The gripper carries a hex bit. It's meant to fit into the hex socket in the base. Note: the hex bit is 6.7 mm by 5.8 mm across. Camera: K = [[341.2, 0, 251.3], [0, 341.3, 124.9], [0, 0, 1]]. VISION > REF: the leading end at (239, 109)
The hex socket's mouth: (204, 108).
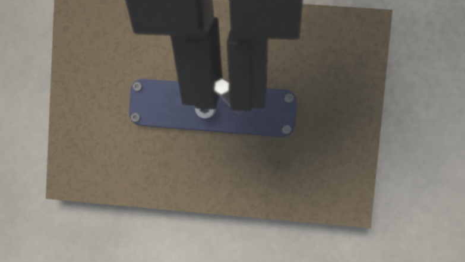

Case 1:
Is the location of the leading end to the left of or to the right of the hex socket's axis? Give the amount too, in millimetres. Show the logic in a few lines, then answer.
Leading end at (239, 109), hex socket at (204, 108)
Gap along the axis ≈ 8.9 mm
Pushed straight in, it lands at (240, 108)
Its miss has a component of 35.8 px right
Scale that way ≈ 1.57 px/mm
Offset = 35.8 / 1.57 = 22.8 mm
=> 22.8 mm right
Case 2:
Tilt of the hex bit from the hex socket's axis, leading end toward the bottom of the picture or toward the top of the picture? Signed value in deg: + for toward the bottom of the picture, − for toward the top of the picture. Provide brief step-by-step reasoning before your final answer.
Leading end at (239, 109)
50 mm back along its center line: (228, 95)
If it were straight, that would be at (230, 109)
The difference has a component of 14.1 px toward the top of the picture
At about 2.19 px/mm, that's 14.1 / 2.19 = 6.4 mm
Its tail end leans asin(6.4 / 50) = 7° that way, so its leading end points toward the bottom of the picture
=> +7
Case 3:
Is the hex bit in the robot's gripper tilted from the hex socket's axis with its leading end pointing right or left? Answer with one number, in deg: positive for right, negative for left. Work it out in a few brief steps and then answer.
Leading end at (239, 109)
50 mm back along its center line: (228, 95)
If it were straight, that would be at (230, 109)
The difference has a component of 1.7 px left
At about 2.17 px/mm, that's 1.7 / 2.17 = 0.8 mm
Its tail end leans asin(0.8 / 50) = 1° that way, so its leading end points right
=> +1
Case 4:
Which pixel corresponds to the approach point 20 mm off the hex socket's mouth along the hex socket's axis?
(198, 108)
